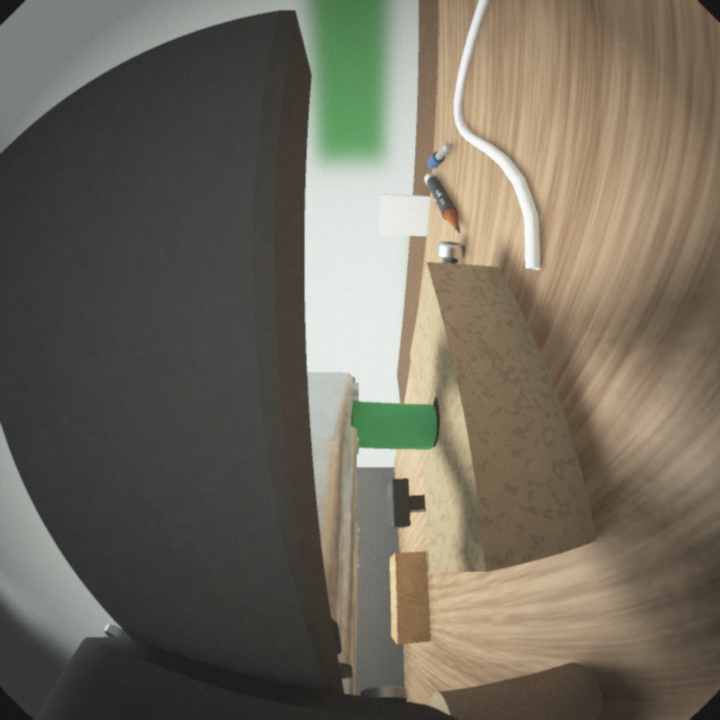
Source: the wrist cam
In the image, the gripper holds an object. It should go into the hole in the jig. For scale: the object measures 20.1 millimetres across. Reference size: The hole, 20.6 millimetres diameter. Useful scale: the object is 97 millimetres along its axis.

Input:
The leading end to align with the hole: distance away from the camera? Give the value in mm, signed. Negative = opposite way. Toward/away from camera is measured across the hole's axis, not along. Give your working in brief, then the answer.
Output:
Leading end at [429, 427], hole at [432, 419]
Gap along the axis ≈ 0.9 mm
Pushed straight in, it lands at [431, 426]
Its miss has a component of 1.0 px away from the camera
Scale that way ≈ 0.52 px/mm
Offset = 1.0 / 0.52 = 1.9 mm
Answer: -1.9
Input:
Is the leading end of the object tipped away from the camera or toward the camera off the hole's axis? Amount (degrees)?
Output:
Away, 3 deg
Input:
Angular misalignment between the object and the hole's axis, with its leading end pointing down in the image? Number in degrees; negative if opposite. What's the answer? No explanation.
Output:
3
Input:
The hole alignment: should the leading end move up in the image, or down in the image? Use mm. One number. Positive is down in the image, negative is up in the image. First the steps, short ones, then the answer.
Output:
Leading end at [429, 427], hole at [432, 419]
Gap along the axis ≈ 0.9 mm
Pushed straight in, it lands at [431, 426]
Its miss has a component of 7.8 px down in the image
Scale that way ≈ 2.28 px/mm
Offset = 7.8 / 2.28 = 3.4 mm
Answer: -3.4
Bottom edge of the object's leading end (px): [429, 449]
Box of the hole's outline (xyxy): [427, 395, 438, 442]
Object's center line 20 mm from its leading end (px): [384, 425]
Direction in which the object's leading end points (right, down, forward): [1.00, 0.06, 0.04]
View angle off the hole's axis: 77 deg
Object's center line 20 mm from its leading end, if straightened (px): [384, 428]
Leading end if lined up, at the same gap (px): [430, 419]
